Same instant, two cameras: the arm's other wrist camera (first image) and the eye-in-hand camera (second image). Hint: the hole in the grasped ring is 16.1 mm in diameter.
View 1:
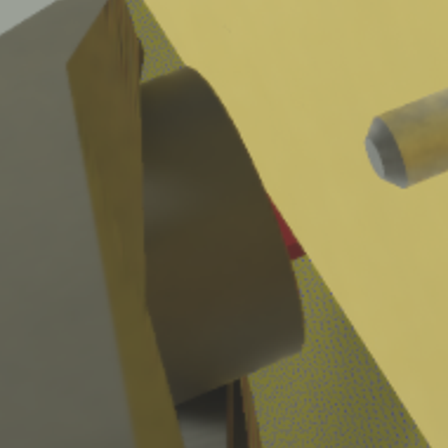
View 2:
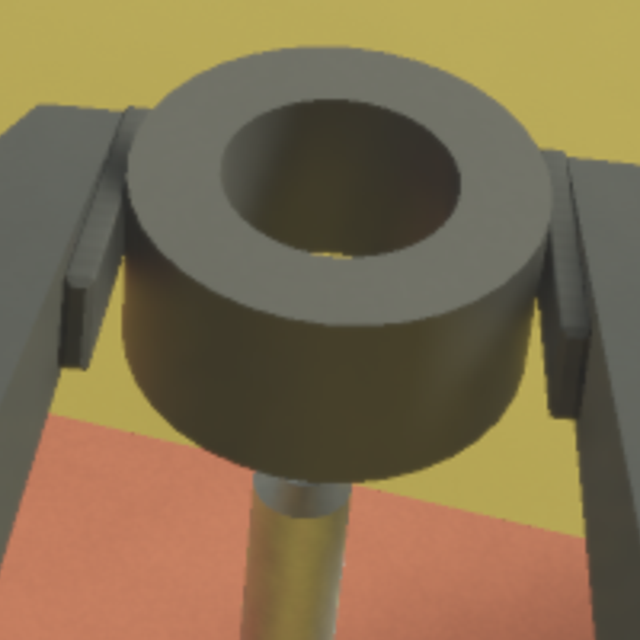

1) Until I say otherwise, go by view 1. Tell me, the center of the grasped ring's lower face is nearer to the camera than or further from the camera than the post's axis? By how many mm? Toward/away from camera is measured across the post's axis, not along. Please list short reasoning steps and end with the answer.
View 1: leading end at (242, 207), post at (374, 158)
View 2: leading end at (325, 331), post at (304, 464)
Let g be the gap along the axis, d the offset away from view 1's camera, and s the offset downward in view 1
s ≈ -0.3 mm
In view 1 it looks 13.1 mm out along the axis: 0.97 g + 0.25 d = 13.1
In view 2 it looks 9.1 mm out along the axis: 0.68 g + 0.68 d - 0.28 s = 9.1
Solving: g = 13.6 mm, d = -0.3 mm
Final answer: nearer, 0.3 mm
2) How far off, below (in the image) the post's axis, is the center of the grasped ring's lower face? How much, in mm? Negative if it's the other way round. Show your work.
Leading end at (242, 207), post at (374, 158)
Gap along the axis ≈ 13.7 mm
Pushed straight on, it lands at (374, 154)
Its miss has a component of 3.7 px toward the top of the picture
Scale that way ≈ 10.66 px/mm
Offset = 3.7 / 10.66 = 0.3 mm
Final answer: -0.3
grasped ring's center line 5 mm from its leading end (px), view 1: (192, 227)
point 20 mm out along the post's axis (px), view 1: (180, 236)
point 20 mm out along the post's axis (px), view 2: (325, 259)
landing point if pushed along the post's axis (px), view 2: (311, 468)
